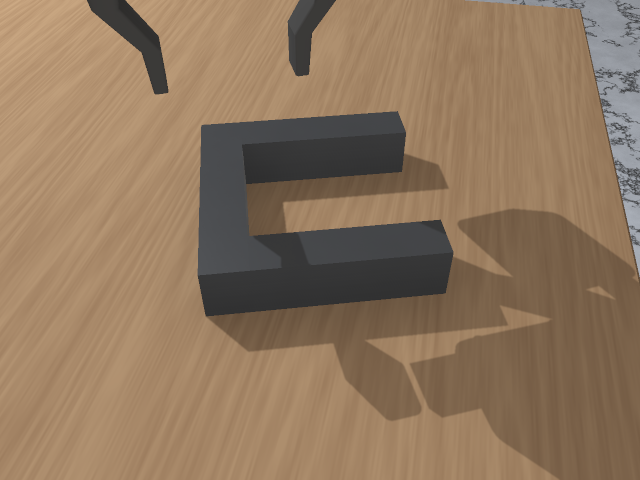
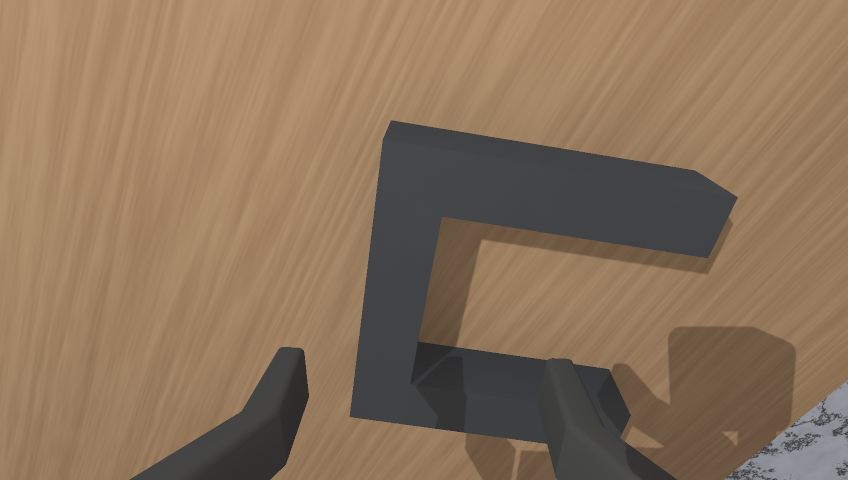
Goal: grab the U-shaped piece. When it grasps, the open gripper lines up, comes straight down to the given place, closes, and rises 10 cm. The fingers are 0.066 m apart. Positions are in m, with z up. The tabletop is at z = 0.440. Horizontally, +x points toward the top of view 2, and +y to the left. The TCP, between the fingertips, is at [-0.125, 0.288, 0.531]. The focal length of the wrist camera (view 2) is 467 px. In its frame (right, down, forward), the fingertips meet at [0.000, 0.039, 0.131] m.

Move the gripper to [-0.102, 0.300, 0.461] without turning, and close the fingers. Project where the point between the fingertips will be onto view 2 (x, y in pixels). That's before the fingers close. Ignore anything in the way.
[397, 208]

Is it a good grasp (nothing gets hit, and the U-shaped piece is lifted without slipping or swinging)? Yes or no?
No

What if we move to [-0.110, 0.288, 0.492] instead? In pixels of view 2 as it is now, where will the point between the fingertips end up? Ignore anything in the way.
[427, 265]
